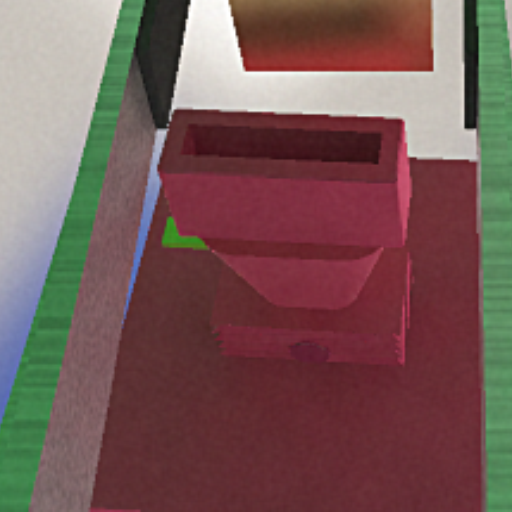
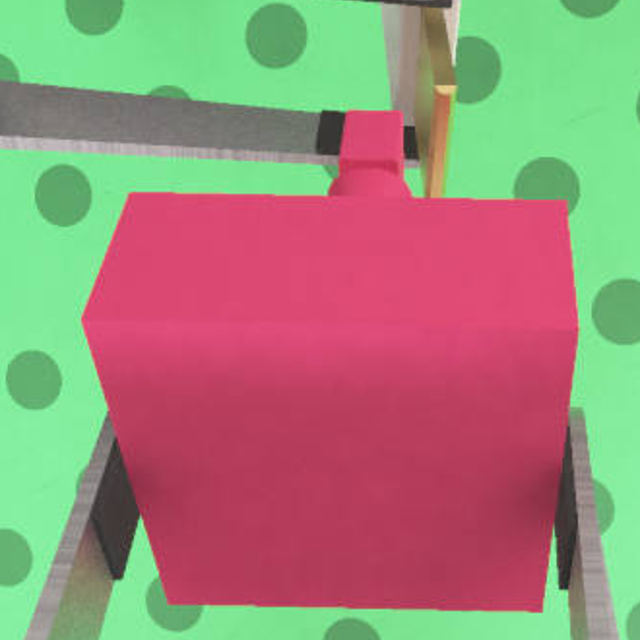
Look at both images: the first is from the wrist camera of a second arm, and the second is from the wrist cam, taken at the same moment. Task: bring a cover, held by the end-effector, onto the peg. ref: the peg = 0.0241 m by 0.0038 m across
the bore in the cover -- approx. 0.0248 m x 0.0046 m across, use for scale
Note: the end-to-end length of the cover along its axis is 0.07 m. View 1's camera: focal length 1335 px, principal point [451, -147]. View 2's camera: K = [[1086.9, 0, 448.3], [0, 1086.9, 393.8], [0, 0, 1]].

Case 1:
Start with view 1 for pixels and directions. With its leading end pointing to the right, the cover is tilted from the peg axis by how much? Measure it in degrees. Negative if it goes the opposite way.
-1

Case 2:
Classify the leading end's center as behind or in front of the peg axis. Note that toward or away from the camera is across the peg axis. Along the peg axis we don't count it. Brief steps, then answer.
View 1: leading end at [281, 143], peg at [340, 62]
View 2: leading end at [377, 183], peg at [440, 148]
Let g be the gap along the axis, d the offset away from view 1's camera, and s the offset to the right in view 1
s ≈ -8.9 mm
In view 1 it looks 8.9 mm out along the axis: 0.52 g - 0.85 d - 0.04 s = 8.9
In view 2 it looks 4.3 mm out along the axis: 0.59 g + 0.33 d - 0.74 s = 4.3
Solving: g = 1.3 mm, d = -9.3 mm
Answer: in front

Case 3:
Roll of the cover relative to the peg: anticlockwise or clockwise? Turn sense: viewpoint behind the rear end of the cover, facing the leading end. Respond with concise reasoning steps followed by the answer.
Across its leading end, its midline runs from [164, 138] to [400, 149]
Matched to the peg, that would run from [162, 146] to [401, 141]
So it's rolled about 4° anticlockwise
Answer: anticlockwise

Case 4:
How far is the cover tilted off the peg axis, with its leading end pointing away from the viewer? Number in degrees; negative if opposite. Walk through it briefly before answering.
Leading end at [281, 143]
50 mm back along its center line: [322, 335]
If it were straight, that would be at [313, 298]
The difference has a component of 39.6 px toward the viewer
At about 6.46 px/mm, that's 39.6 / 6.46 = 6.1 mm
Its rear end leans asin(6.1 / 50) = 7° that way, so its leading end points away from the viewer
Answer: 7
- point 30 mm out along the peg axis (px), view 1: [353, 169]
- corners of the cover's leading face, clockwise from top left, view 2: [345, 108], [403, 109], [406, 250], [354, 249]
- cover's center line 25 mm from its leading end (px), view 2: [367, 272]
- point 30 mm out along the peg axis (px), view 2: [457, 261]
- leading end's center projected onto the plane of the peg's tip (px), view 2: [377, 179]
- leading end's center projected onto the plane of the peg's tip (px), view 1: [280, 138]

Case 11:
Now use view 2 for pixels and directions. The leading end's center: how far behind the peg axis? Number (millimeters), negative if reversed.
5.0

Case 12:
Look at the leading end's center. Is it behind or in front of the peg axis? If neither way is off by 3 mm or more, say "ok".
behind

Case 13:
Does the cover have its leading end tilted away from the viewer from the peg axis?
yes

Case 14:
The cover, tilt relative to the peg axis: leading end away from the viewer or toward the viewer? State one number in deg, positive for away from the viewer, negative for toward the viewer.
3
